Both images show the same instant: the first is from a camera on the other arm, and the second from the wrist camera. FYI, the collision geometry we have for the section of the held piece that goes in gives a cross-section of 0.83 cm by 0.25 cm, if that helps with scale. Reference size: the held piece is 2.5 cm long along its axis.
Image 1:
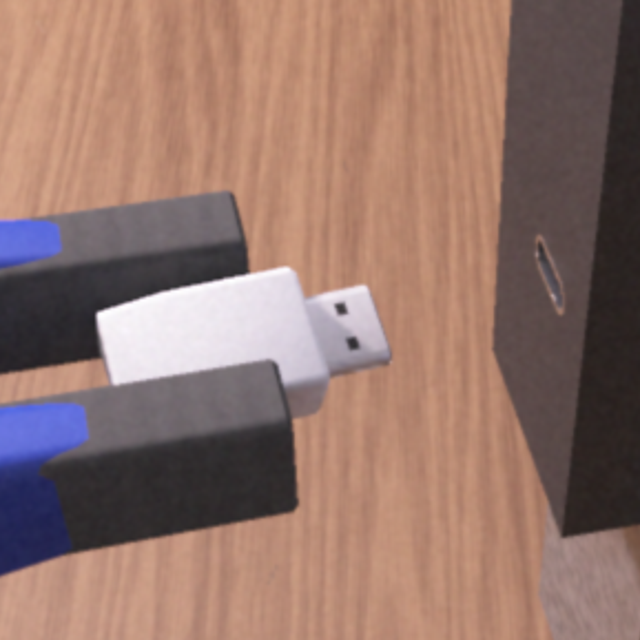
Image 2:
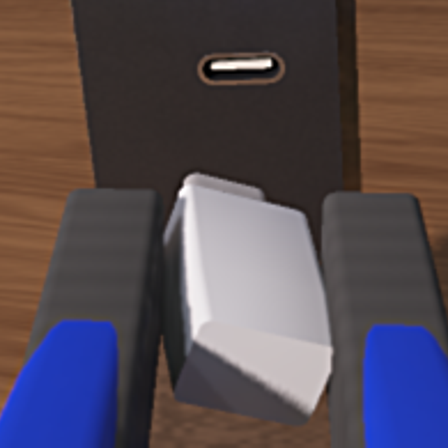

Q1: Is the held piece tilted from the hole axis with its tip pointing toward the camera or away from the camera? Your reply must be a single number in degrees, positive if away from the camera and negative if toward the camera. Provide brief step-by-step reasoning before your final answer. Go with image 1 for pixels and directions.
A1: If it were straight, the held piece would be seen about 82° from end-on
It's seen about 74° from end-on
Its back end leans 82 - 74 = 8° toward the camera, so its tip points away from the camera
So: +8
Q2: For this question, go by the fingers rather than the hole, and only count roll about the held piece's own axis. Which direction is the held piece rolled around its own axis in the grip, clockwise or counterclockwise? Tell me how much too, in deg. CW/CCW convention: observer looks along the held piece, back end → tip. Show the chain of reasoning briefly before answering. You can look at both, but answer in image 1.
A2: Across its tip, its midline runs from (365, 286) to (392, 362)
Square in the fingers, that would run from (364, 295) to (393, 354)
So it's rolled about 19° clockwise
So: 19° clockwise
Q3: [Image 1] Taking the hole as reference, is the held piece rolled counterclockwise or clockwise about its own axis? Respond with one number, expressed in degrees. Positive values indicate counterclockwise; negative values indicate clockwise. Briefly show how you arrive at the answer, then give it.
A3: Across its tip, its midline runs from (365, 286) to (392, 362)
Matched to the hole, that would run from (364, 297) to (393, 352)
So it's rolled about 23° clockwise
So: -23
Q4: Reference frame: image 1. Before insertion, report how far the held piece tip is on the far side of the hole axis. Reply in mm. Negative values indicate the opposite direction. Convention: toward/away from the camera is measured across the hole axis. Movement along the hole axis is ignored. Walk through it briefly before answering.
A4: Image 1: tip at (378, 324), hole at (549, 274)
Image 2: tip at (224, 190), hole at (241, 68)
Let g be the gap along the axis, d the offset away from image 1's camera, and s the offset downward in image 1
s ≈ 2.4 mm
In image 1 it looks 16.6 mm out along the axis: 0.97 g + 0.25 d = 16.6
In image 2 it looks -0.6 mm across the axis (right is positive): -0.64 d + 0.77 s = -0.6
Solving: g = 16.1 mm, d = 3.8 mm
So: +3.8
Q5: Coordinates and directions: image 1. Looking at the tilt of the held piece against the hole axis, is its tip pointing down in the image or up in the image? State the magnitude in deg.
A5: 4° up
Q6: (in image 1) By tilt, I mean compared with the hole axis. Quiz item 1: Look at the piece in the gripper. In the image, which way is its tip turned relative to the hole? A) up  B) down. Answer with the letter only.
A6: A
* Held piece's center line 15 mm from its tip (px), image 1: (223, 359)
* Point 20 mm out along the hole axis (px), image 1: (338, 303)
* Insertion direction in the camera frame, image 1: [0.97, -0.15, 0.20]
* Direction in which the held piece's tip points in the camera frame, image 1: [0.92, -0.23, 0.32]
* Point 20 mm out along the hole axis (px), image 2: (232, 174)
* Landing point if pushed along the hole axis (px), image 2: (232, 104)
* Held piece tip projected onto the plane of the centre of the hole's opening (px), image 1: (543, 301)
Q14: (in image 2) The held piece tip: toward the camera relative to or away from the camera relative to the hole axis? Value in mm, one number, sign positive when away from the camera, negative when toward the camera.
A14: +4.6
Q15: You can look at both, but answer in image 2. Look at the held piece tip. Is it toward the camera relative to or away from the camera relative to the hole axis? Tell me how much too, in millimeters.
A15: 4.6 mm away
